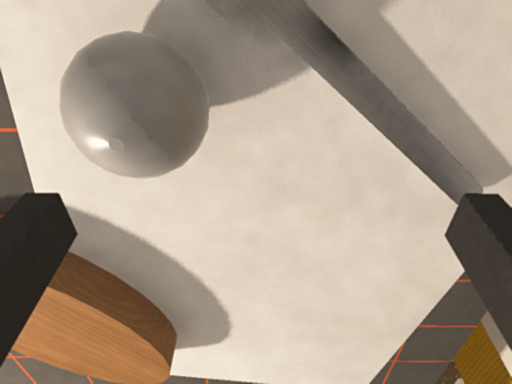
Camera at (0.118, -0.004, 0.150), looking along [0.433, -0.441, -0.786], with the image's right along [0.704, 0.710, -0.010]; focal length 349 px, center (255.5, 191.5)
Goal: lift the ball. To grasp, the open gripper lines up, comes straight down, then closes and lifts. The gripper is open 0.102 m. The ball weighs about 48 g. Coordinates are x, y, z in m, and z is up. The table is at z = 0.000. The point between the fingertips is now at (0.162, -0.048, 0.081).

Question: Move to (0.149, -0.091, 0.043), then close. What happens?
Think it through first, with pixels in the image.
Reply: Open fingertips: (29, 188) and (289, 189)
Their height above the table: 0.043 m
Way in: clear.
The fingers overlap it by 0.003 m from their tips.
They meet a corner or a slope.
That's too steep for friction to hold.
Answer: It slips out as the fingers close.
